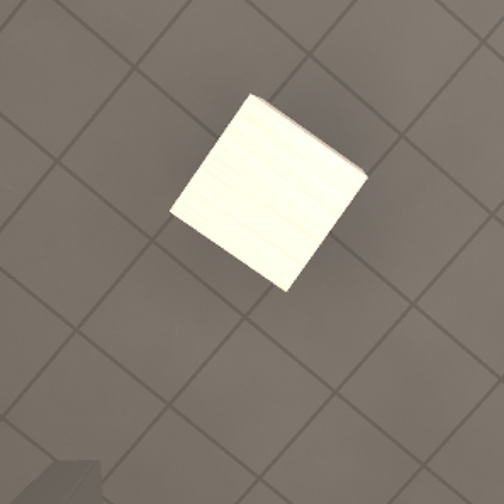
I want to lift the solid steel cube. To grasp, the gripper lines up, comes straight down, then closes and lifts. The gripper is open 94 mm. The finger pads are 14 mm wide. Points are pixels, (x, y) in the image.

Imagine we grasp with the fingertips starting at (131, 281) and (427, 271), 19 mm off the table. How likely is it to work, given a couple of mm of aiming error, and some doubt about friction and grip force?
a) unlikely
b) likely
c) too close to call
a
